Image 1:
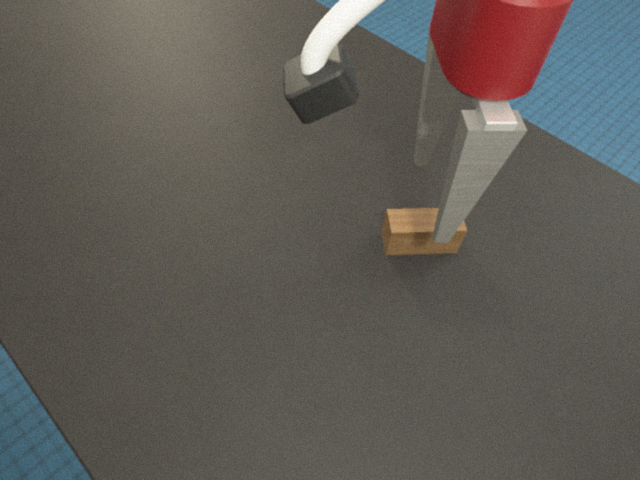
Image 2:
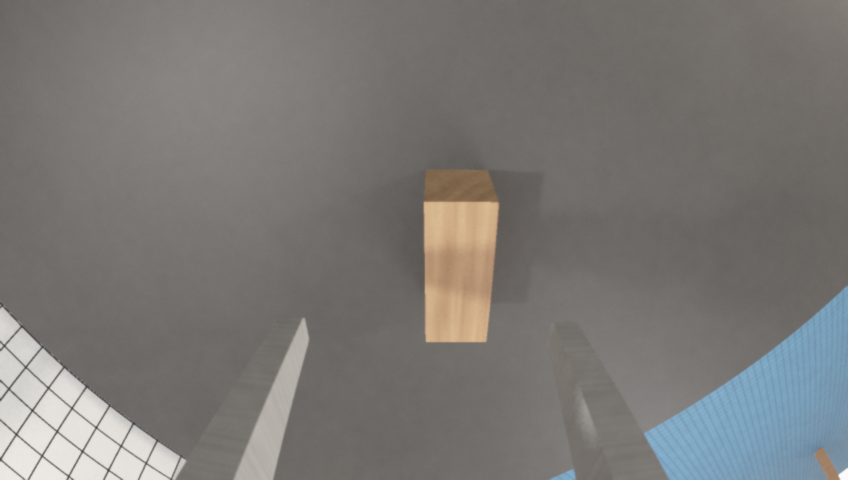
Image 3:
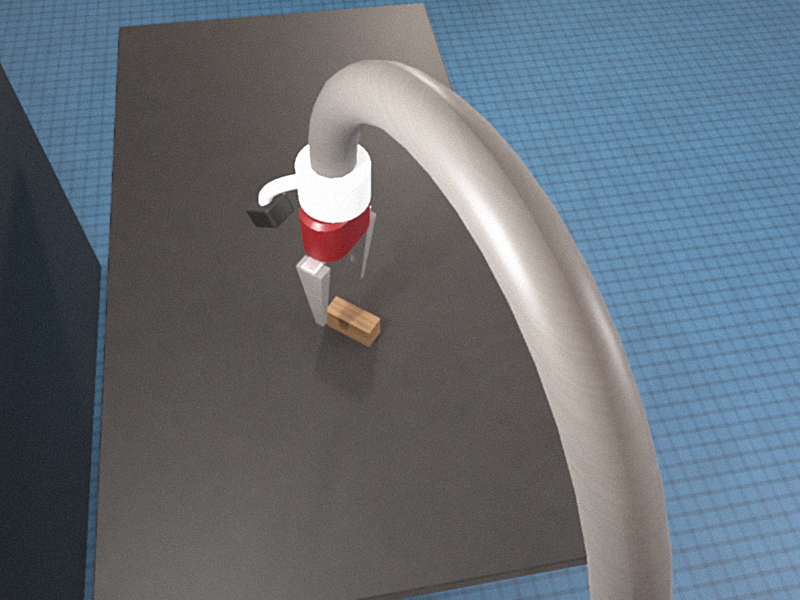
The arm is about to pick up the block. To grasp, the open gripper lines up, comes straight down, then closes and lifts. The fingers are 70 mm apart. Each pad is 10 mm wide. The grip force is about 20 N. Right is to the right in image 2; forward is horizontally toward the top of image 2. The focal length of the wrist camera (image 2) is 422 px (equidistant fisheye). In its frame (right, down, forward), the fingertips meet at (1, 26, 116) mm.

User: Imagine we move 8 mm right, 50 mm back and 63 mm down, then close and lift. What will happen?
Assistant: The fingers miss it, and close on air.
